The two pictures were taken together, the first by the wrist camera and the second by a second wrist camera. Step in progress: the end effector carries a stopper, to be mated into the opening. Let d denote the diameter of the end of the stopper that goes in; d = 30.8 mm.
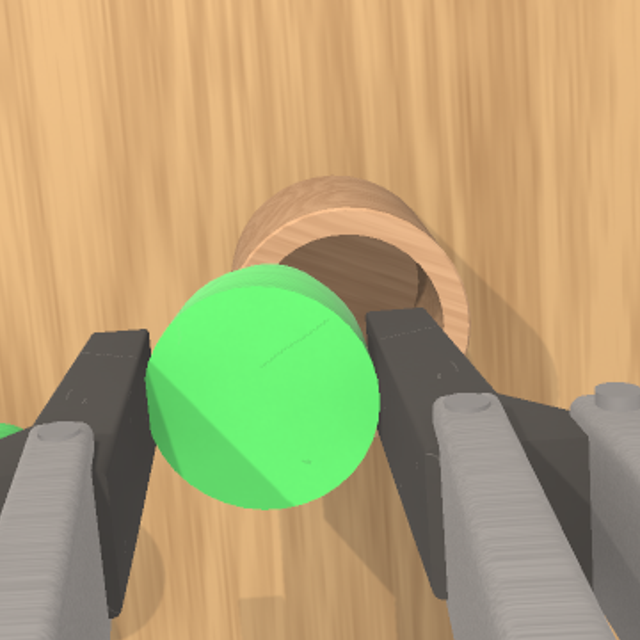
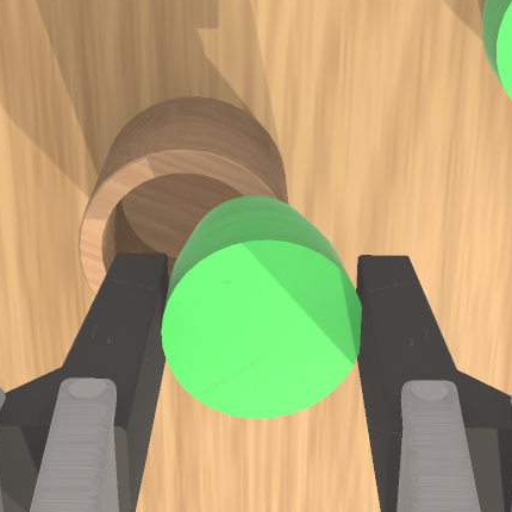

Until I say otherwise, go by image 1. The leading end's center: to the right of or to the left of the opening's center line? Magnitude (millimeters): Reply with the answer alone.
left, 13 mm

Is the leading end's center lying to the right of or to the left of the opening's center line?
left

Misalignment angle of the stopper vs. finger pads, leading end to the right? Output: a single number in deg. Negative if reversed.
4

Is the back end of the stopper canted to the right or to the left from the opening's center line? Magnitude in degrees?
left, 3 deg

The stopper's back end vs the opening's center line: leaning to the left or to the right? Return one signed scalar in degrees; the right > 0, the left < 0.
-3
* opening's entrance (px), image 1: [346, 327]
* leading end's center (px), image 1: [270, 335]
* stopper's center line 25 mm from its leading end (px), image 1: [261, 387]
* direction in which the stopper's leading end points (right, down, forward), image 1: [0.14, -0.19, 0.97]
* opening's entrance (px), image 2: [185, 251]
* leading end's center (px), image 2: [252, 256]
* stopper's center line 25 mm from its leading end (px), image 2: [261, 318]
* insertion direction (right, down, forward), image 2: [-0.04, -0.39, 0.92]
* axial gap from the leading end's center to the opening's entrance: 2 mm
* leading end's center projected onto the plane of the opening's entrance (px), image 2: [252, 252]
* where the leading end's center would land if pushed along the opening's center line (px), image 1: [270, 332]
